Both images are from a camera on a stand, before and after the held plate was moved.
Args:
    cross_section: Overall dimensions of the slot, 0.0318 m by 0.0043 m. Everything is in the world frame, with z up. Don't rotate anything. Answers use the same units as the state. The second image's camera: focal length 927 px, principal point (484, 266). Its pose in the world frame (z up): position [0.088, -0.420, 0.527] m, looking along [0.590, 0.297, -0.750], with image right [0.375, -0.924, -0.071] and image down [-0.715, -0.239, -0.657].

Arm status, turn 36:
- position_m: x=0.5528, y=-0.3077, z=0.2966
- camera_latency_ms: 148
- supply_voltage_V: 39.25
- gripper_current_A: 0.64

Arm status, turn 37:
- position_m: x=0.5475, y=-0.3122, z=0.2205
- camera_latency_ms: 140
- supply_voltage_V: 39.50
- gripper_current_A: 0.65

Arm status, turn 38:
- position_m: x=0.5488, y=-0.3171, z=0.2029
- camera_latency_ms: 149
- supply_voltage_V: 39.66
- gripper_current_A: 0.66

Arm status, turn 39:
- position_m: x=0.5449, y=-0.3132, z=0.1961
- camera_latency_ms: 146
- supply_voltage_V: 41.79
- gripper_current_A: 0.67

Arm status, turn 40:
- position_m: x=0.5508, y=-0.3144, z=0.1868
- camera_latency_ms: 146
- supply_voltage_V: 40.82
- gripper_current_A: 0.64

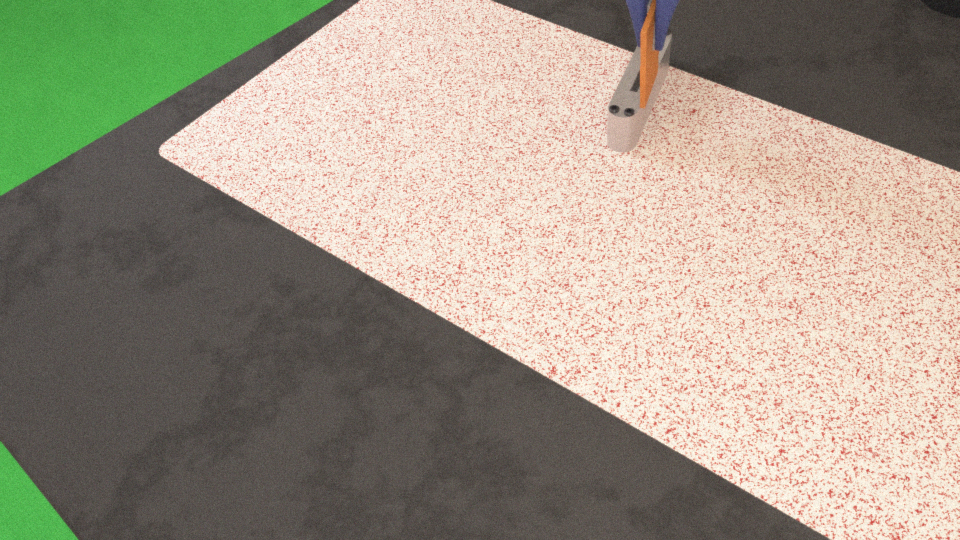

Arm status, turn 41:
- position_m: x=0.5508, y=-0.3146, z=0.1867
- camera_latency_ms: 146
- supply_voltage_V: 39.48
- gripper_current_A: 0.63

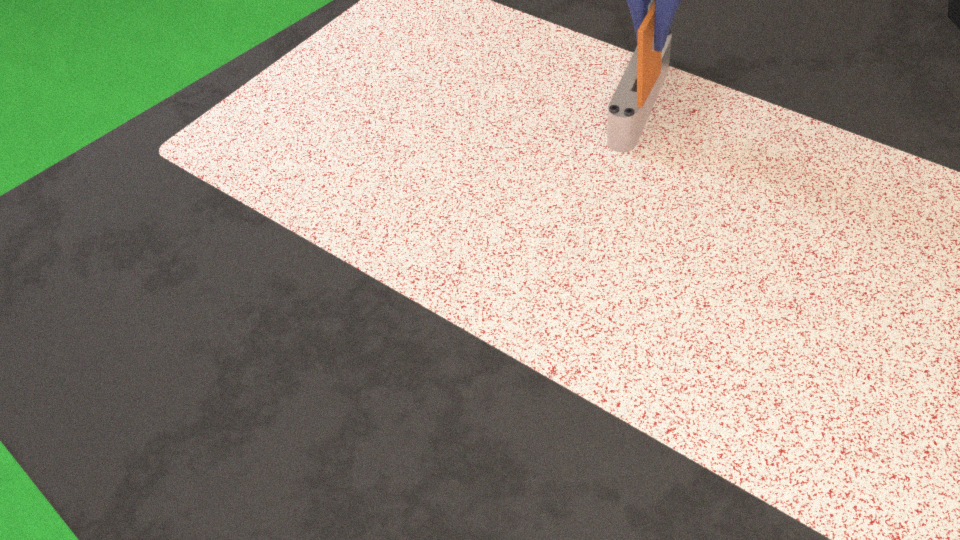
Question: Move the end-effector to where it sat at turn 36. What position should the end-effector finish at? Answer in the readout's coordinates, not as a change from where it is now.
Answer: x=0.5528, y=-0.3077, z=0.2966

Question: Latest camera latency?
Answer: 146 ms
